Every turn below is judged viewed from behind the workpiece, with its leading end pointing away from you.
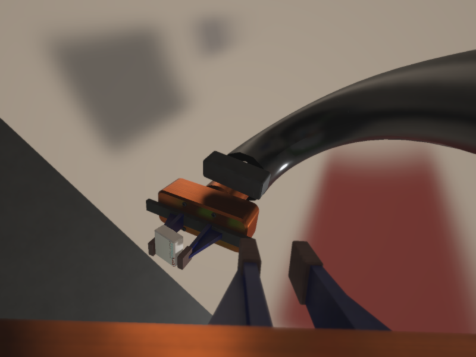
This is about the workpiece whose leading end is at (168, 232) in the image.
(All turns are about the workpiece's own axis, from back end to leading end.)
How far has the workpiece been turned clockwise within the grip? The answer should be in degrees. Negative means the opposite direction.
-10

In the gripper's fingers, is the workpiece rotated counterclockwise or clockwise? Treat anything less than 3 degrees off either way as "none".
Counterclockwise
